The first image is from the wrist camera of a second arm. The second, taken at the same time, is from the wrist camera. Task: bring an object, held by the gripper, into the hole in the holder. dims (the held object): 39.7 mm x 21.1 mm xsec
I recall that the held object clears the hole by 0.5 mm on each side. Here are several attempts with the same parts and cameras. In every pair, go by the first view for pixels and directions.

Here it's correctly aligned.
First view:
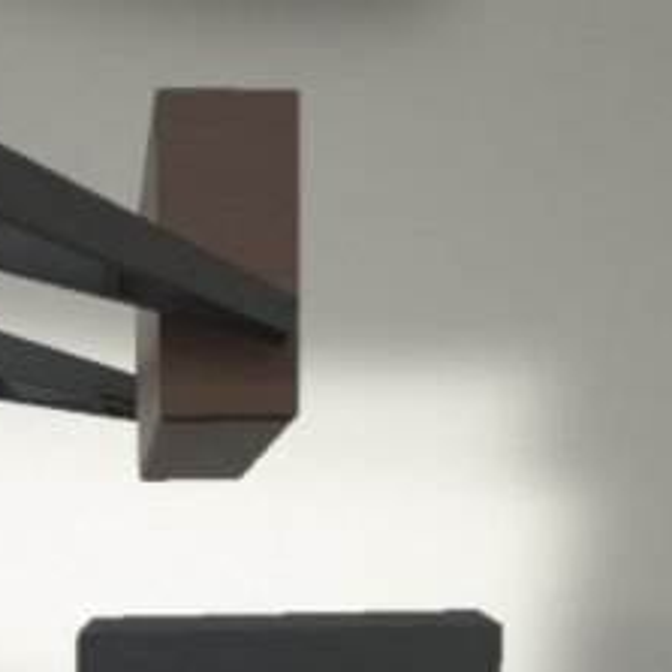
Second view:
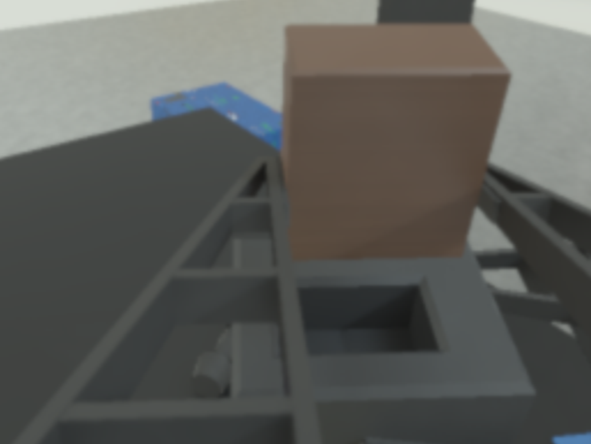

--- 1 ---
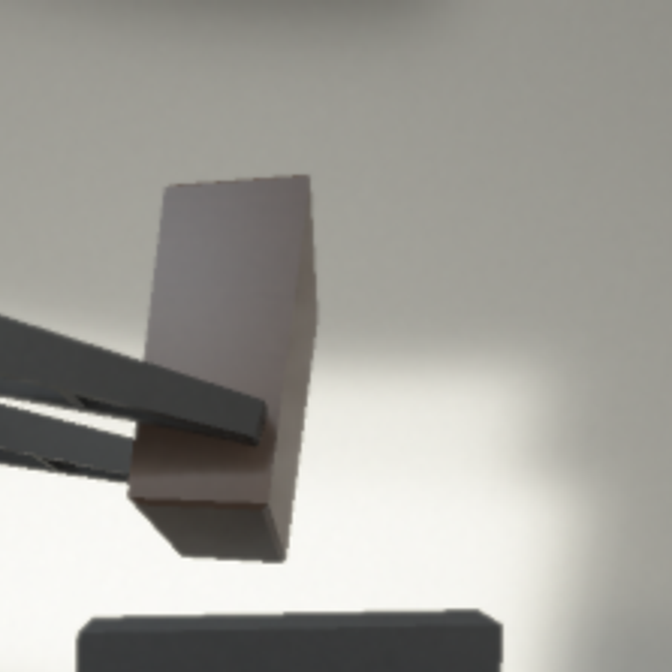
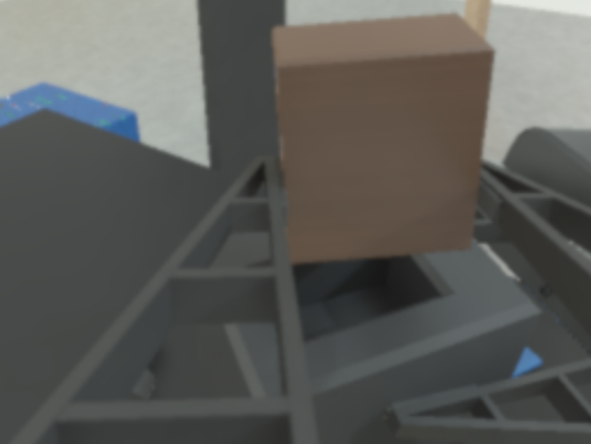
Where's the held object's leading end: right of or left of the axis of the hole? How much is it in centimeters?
right, 0.12 cm
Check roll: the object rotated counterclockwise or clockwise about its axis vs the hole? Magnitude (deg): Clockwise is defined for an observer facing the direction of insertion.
clockwise, 19 degrees
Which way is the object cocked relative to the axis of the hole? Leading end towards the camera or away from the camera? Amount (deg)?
towards, 4 degrees
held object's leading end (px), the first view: (215, 537)
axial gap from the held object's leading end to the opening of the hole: 1.48 cm

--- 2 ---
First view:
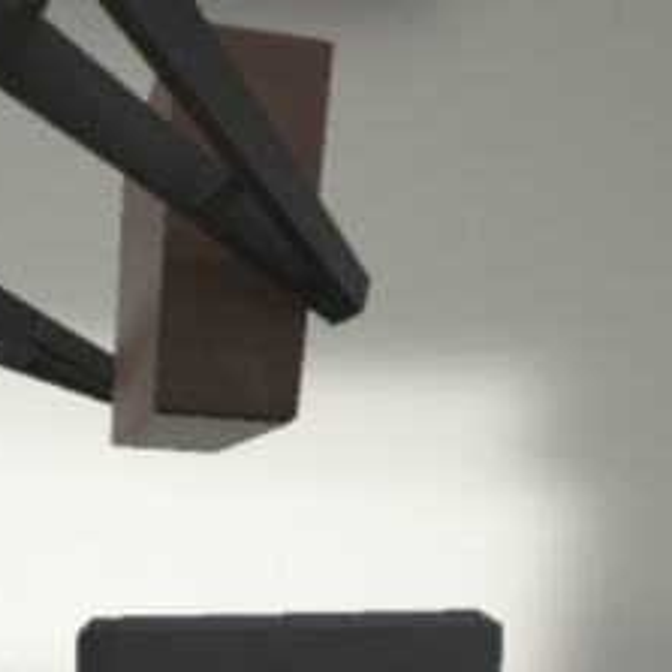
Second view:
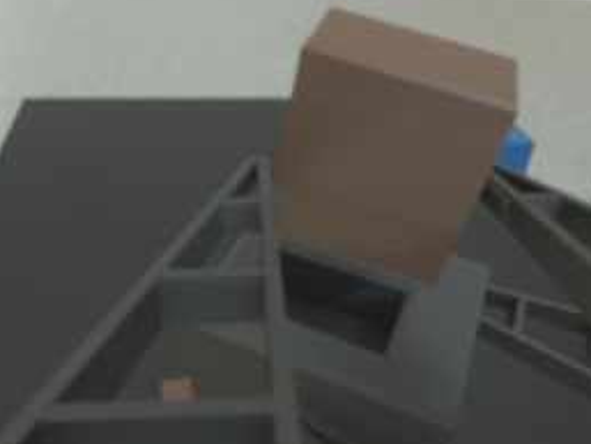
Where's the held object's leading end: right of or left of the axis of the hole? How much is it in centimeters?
left, 0.27 cm
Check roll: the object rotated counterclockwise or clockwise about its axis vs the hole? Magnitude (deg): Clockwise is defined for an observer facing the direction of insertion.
counterclockwise, 6 degrees
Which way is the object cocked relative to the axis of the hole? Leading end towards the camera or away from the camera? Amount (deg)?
away, 8 degrees
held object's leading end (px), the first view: (191, 437)
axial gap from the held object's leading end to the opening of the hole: 3.09 cm

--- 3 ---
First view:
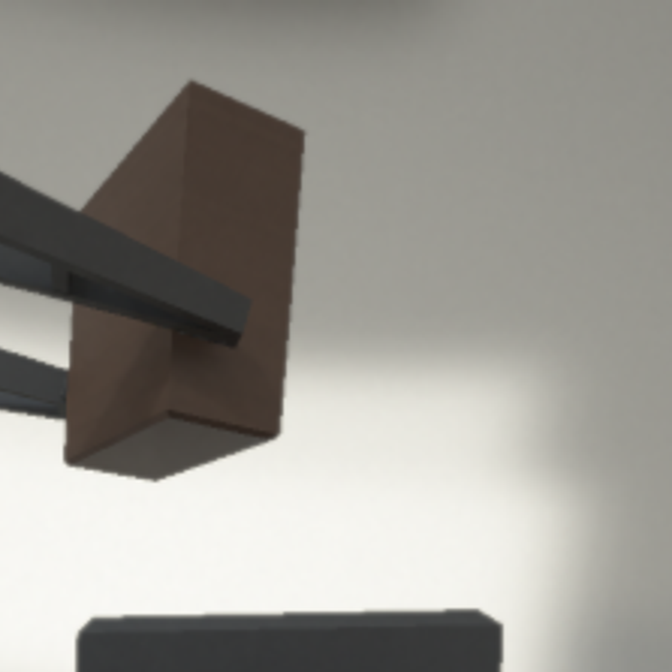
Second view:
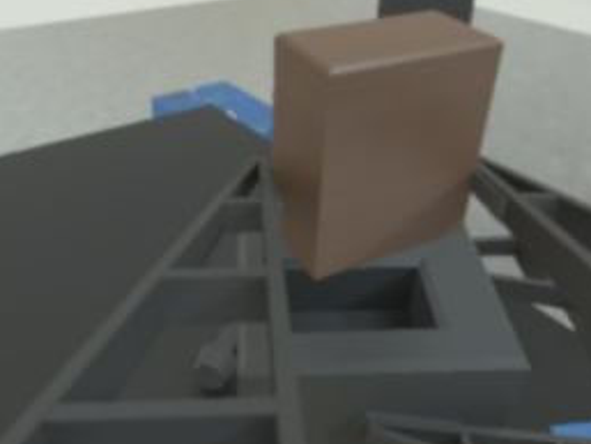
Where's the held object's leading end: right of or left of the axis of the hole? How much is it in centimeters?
left, 0.81 cm
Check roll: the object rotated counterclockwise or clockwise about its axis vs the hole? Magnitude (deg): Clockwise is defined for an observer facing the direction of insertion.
counterclockwise, 24 degrees
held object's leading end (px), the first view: (161, 454)
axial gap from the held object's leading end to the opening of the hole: 3.04 cm

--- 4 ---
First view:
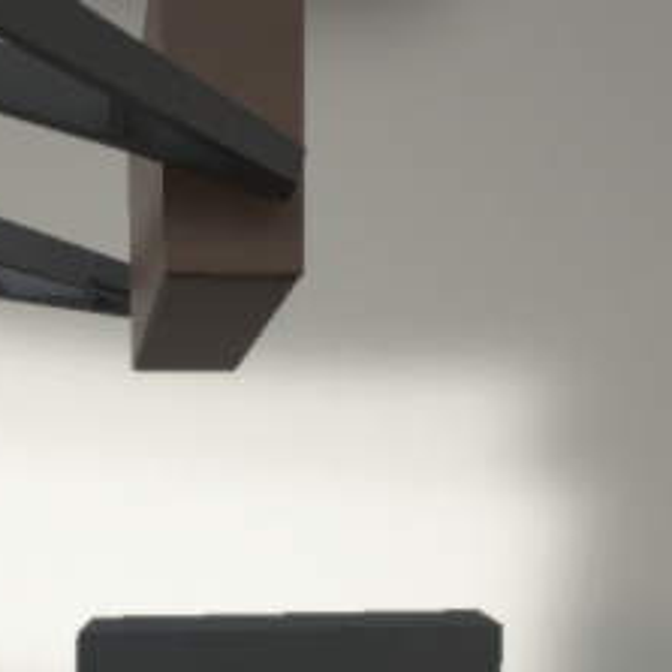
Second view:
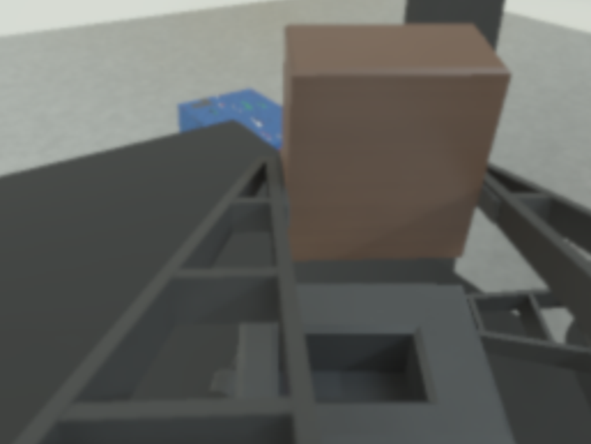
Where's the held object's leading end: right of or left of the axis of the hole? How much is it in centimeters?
left, 0.01 cm
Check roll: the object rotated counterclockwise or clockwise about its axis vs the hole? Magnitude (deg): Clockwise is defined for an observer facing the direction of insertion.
counterclockwise, 3 degrees
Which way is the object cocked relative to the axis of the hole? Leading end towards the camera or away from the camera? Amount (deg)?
away, 1 degree
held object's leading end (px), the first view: (205, 333)
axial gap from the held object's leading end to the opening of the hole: 5.05 cm

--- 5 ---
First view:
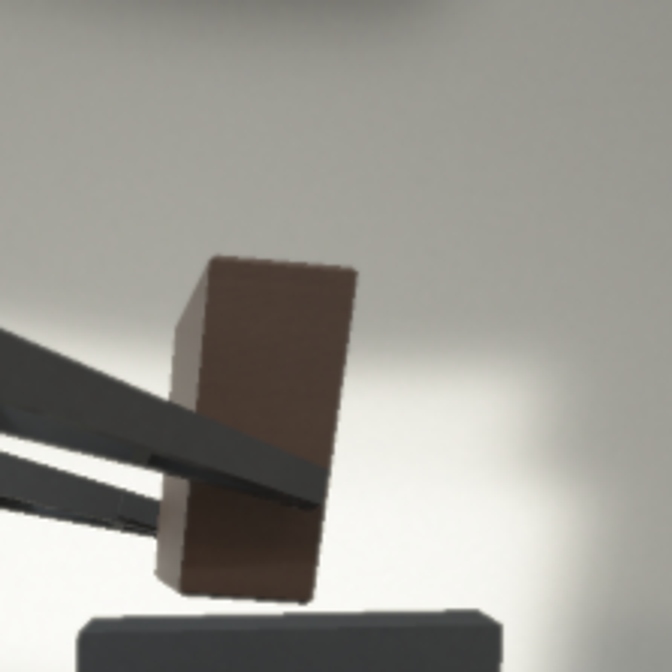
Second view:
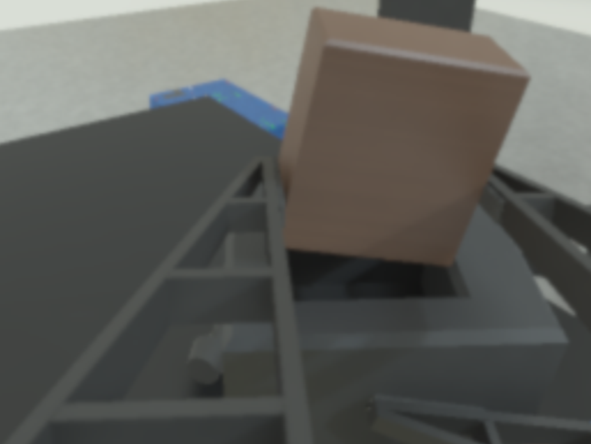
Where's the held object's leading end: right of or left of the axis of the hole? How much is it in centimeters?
right, 0.24 cm
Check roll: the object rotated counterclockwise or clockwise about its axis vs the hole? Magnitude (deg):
0 degrees
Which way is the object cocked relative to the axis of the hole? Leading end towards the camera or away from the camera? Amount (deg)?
away, 9 degrees
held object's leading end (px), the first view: (222, 591)
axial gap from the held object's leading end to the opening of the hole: 0.63 cm
